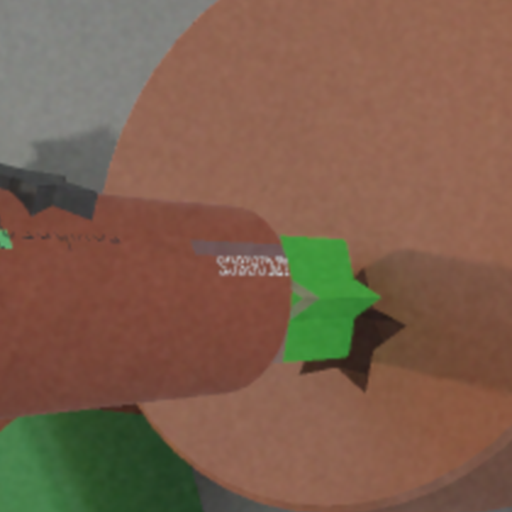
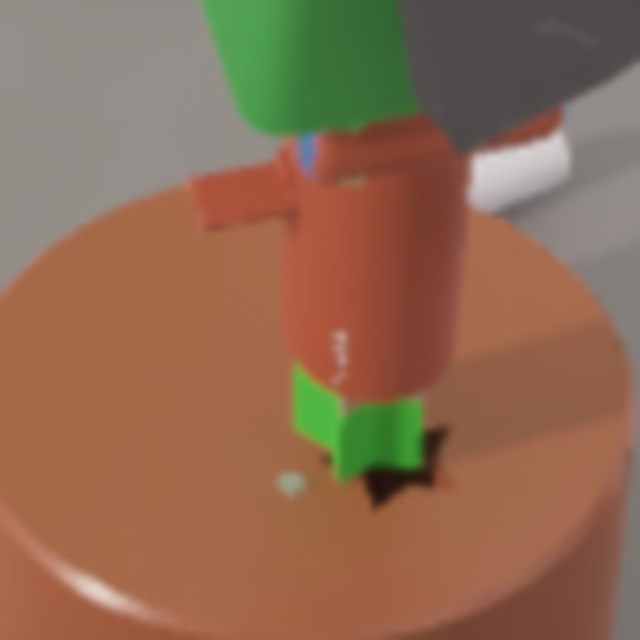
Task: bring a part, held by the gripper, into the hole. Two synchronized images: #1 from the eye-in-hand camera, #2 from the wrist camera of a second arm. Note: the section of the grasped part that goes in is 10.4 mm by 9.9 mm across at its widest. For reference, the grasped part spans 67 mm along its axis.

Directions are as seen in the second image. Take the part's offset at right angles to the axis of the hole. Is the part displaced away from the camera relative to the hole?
Yes
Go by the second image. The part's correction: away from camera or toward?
Toward the camera.
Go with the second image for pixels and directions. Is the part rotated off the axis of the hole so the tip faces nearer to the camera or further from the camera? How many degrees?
10.8° further
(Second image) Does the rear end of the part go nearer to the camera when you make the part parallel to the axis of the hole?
No
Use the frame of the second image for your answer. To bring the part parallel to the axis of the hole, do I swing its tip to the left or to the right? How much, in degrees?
0.9° right
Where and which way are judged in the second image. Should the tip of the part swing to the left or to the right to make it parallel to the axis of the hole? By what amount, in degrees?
0.9° right
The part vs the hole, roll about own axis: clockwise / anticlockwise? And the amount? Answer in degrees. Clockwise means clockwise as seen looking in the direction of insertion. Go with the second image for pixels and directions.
5.0° clockwise
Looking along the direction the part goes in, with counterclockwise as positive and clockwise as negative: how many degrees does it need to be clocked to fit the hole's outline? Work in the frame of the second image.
5.0°
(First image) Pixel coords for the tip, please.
(332, 298)
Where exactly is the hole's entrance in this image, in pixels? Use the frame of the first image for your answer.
(346, 331)
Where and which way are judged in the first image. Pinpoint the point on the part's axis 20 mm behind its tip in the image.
(176, 300)
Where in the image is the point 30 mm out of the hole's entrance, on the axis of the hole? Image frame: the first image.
(128, 273)
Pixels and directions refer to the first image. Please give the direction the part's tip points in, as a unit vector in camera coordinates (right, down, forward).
[0.43, -0.01, 0.90]
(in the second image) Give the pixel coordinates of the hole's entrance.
(394, 458)
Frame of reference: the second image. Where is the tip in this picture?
(362, 433)
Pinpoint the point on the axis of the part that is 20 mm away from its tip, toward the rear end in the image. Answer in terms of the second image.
(371, 278)
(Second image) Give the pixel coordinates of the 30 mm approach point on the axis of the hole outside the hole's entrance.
(405, 163)
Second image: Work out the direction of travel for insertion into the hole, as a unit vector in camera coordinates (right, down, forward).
[0.02, 0.65, 0.76]
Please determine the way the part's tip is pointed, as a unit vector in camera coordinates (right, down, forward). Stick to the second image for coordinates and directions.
[0.01, 0.50, 0.87]
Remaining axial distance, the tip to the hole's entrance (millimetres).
1 mm
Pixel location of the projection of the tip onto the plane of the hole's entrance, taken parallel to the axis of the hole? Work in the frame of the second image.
(362, 442)
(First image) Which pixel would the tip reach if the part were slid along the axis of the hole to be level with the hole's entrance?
(338, 300)
